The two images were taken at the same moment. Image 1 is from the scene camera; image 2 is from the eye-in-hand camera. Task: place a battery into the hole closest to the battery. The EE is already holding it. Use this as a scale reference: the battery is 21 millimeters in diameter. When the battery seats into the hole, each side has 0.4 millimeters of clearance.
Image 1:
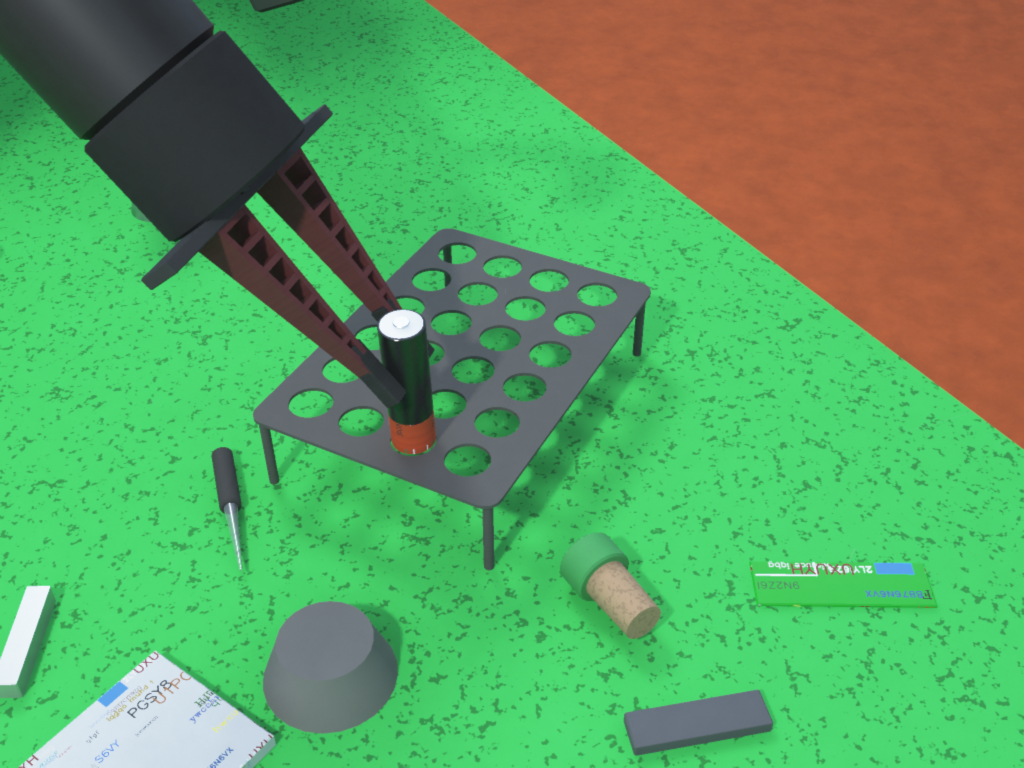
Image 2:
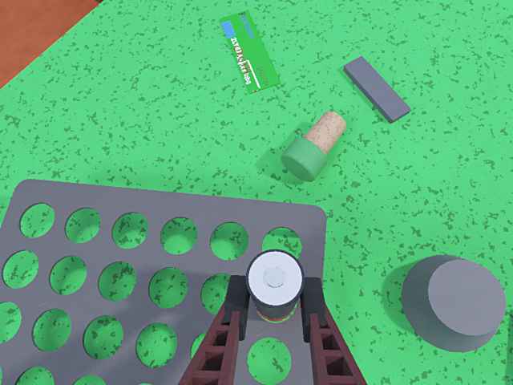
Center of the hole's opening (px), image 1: (413, 439)
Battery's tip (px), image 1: (413, 438)
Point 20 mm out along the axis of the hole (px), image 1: (411, 408)
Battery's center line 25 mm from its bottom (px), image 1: (409, 399)
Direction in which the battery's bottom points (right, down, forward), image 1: [0.02, 0.73, 0.68]
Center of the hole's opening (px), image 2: (275, 300)
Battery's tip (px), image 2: (274, 300)
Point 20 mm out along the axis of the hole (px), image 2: (273, 295)
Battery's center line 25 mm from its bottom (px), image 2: (274, 294)
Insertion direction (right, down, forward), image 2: [0.09, 0.37, 0.93]
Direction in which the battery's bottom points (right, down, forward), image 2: [0.04, 0.37, 0.93]
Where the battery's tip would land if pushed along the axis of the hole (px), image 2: (274, 300)
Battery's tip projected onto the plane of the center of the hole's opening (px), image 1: (413, 439)
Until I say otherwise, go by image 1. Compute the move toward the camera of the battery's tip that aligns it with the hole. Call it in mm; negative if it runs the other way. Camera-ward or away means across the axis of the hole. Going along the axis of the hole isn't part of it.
+0.3
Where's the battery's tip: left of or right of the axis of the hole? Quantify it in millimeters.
0.2 mm right
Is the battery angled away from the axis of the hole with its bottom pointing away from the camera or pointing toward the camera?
Away
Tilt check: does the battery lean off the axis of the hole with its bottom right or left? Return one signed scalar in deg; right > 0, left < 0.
+1.4
